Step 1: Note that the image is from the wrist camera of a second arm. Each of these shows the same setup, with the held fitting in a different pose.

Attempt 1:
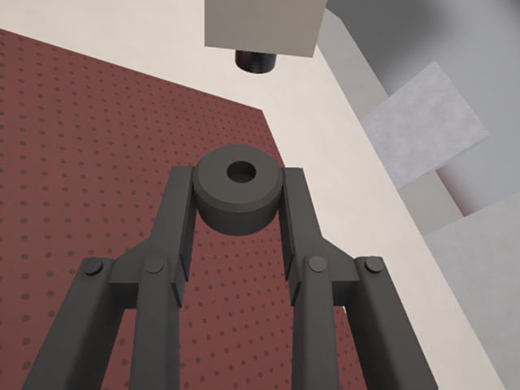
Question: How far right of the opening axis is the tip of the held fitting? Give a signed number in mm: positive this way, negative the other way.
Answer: +2

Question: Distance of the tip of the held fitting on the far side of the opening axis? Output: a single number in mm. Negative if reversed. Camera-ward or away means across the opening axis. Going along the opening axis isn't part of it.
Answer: -3
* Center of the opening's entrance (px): (241, 171)
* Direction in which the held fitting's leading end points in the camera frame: [-0.12, 0.66, 0.74]

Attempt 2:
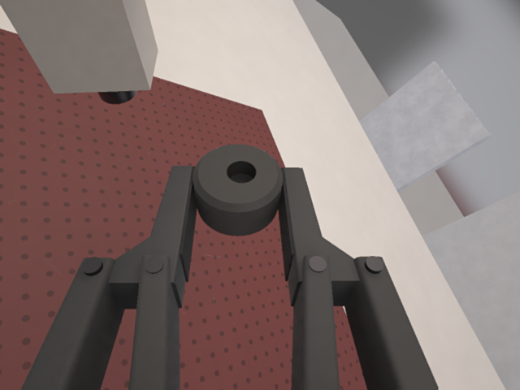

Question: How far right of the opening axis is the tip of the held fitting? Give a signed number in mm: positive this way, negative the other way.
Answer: -30

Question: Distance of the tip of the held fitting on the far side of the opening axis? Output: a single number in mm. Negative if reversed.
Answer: +8
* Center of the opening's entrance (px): (241, 171)
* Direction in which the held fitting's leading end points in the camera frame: [-0.01, 0.58, 0.81]

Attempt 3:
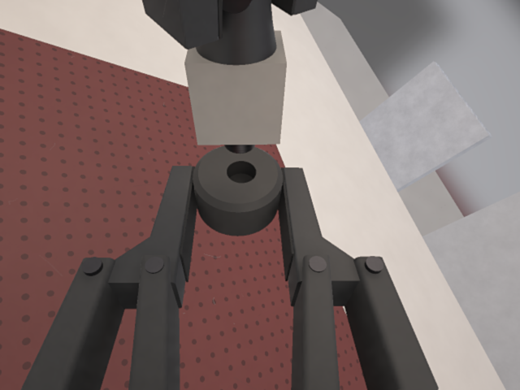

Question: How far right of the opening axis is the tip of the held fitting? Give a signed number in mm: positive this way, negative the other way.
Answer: -1

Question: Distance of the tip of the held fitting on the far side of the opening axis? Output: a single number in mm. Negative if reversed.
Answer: -2
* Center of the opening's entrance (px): (241, 171)
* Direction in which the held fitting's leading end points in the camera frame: [-0.02, 0.66, 0.76]

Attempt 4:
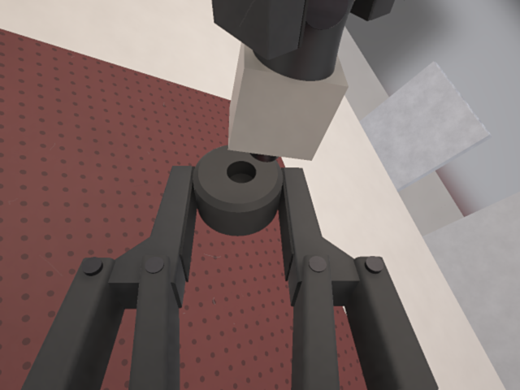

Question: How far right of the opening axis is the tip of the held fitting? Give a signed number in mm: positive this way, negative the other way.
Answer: +6

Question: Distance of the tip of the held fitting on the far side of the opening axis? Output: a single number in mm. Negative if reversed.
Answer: -6
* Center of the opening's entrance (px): (241, 171)
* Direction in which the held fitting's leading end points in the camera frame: [-0.22, 0.60, 0.77]

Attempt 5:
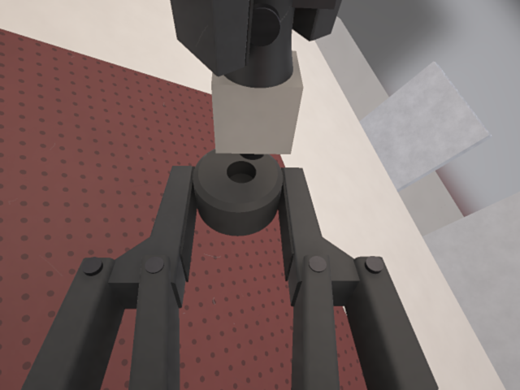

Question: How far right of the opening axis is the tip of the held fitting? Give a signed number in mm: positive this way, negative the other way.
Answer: +3

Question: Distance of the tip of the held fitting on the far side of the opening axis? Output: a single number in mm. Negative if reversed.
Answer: +2
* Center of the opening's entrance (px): (241, 171)
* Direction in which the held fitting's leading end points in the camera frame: [-0.06, 0.61, 0.79]
